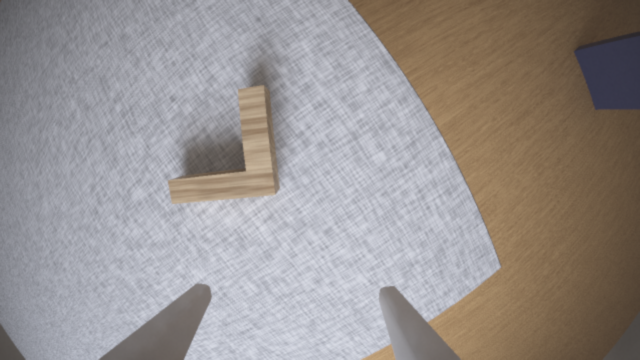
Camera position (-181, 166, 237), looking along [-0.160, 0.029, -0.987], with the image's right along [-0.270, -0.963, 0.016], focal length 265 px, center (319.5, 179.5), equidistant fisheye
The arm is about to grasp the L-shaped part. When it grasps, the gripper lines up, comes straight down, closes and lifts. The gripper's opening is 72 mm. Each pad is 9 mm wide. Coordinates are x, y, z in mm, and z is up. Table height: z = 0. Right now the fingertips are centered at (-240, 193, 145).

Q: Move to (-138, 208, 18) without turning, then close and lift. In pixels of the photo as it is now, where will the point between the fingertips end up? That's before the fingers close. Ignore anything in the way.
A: (253, 102)

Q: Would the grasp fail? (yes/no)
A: no

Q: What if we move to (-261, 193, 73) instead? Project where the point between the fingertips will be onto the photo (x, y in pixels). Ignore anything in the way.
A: (310, 262)

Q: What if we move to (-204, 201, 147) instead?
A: (240, 223)
